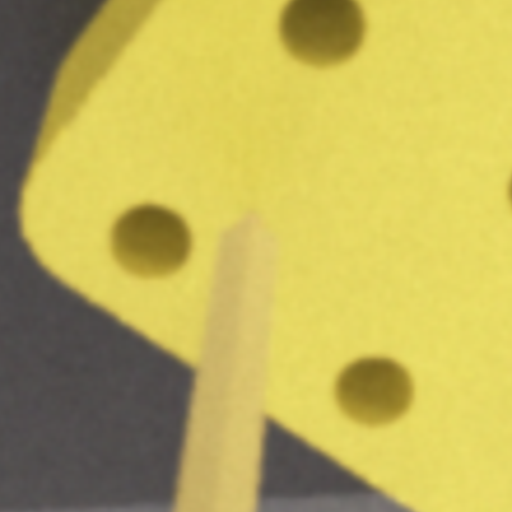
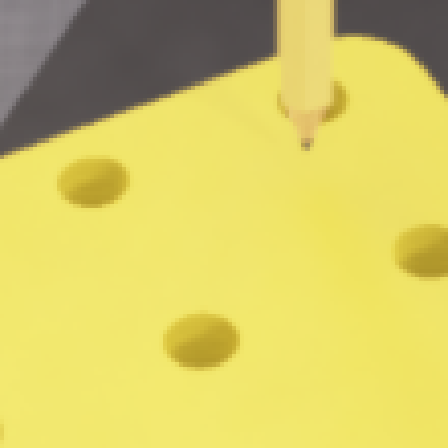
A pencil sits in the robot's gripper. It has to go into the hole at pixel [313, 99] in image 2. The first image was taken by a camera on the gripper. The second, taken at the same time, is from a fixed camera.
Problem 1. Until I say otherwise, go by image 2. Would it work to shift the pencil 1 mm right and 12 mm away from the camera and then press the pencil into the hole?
Yes. It's already straight, so go ahead.
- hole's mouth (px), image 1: (150, 241)
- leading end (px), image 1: (252, 214)
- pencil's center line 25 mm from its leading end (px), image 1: (239, 318)
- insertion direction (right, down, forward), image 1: [0.02, -0.40, 0.92]
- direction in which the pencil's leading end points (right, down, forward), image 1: [0.06, -0.40, 0.92]
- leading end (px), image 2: (306, 148)
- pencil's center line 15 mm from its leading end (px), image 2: (306, 57)
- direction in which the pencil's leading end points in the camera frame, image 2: [0.04, 0.66, 0.75]
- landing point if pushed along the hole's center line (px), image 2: (307, 165)
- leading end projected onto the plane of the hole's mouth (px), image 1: (252, 203)
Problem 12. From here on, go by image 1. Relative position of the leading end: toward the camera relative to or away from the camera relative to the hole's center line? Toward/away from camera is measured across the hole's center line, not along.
toward
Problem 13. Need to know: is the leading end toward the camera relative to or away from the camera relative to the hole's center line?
toward
